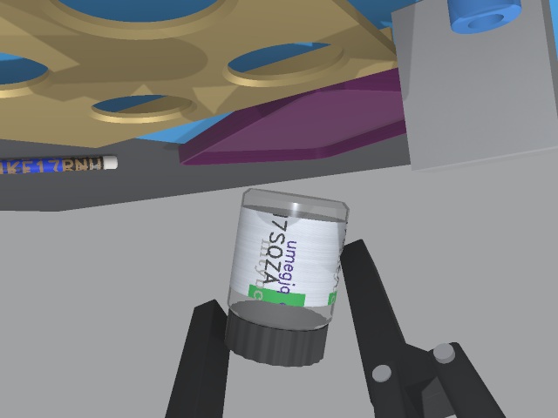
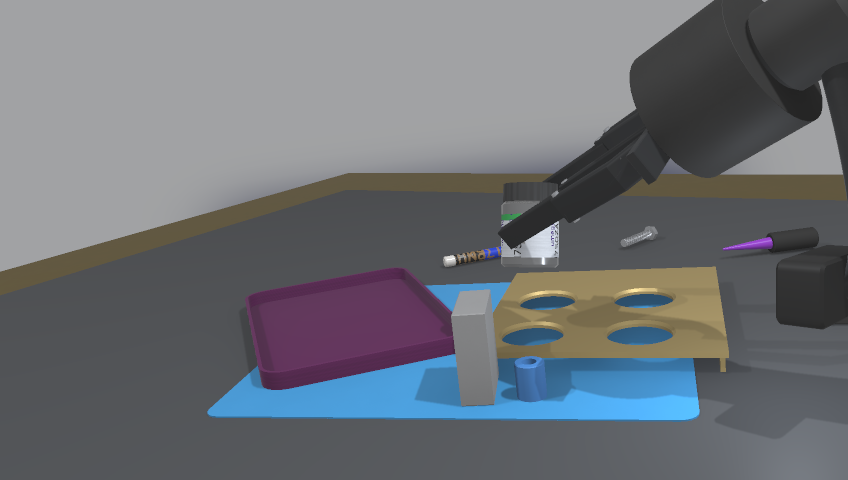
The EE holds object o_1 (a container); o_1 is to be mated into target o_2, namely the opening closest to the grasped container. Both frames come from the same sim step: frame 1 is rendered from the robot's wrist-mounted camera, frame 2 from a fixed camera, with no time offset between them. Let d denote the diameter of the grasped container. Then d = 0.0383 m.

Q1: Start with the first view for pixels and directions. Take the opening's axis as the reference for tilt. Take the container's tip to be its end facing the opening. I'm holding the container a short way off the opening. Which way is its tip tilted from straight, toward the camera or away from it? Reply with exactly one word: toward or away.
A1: toward
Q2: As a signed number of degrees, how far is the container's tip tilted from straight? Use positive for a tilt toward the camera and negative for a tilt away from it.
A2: +5°
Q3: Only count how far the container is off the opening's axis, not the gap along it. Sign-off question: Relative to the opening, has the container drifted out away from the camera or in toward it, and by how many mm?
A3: In toward the camera, 1.5 mm
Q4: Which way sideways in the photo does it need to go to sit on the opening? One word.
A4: right
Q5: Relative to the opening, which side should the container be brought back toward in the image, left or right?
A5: Right
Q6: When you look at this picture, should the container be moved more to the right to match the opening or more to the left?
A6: right
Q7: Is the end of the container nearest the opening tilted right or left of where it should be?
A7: right
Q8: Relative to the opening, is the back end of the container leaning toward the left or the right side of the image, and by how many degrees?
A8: Toward the left side, 16 degrees
